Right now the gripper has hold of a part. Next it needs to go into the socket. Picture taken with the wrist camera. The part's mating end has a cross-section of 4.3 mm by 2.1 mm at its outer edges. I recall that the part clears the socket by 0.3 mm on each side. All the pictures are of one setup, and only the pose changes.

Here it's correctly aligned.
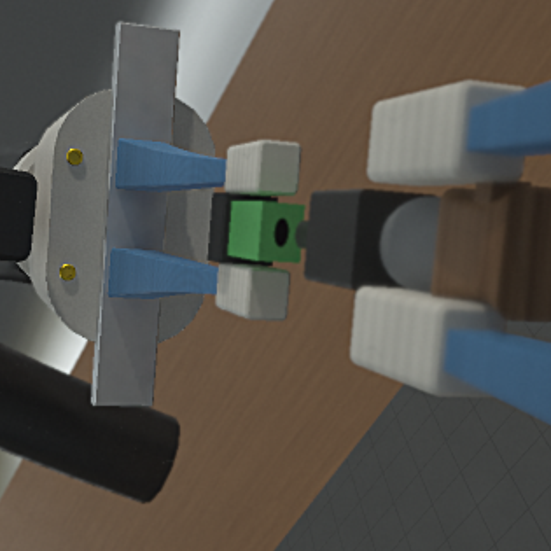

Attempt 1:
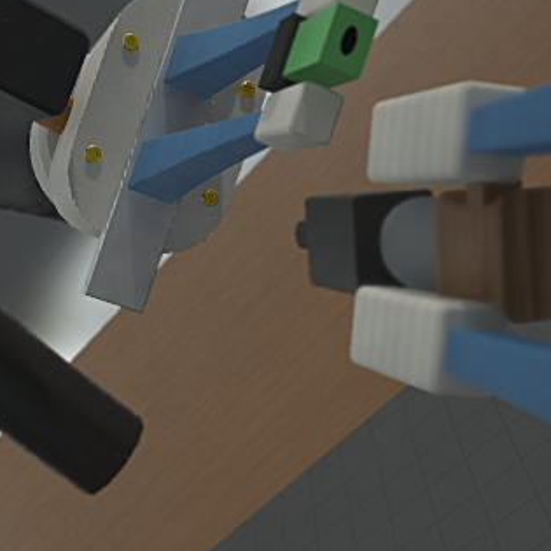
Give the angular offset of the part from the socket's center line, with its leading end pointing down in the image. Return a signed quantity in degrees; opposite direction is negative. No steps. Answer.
-1

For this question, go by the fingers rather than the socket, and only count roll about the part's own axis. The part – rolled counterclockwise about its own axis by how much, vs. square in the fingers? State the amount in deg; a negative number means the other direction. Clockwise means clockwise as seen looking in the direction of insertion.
9

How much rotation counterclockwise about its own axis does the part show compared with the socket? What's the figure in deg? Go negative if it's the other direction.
24
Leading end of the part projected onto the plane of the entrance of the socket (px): (294, 234)
